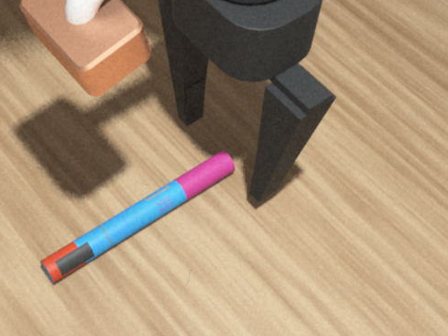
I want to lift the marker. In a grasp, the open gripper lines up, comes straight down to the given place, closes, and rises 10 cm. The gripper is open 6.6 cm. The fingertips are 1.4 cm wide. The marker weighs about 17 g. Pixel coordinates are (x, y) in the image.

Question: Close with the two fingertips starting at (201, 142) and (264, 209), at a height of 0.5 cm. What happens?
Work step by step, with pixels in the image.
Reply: Way in: clear.
The fingers overlap it by 1.1 cm from their tips.
Width at the pads: 1.6 cm
Once gripped, the pads press on it head-on.
Weight: about 17 g
Center of mass: (142, 213), 6.6 cm horizontally from the middle of where it's gripped
The pads can hold that.
Answer: It's held firmly, and lifts cleanly.
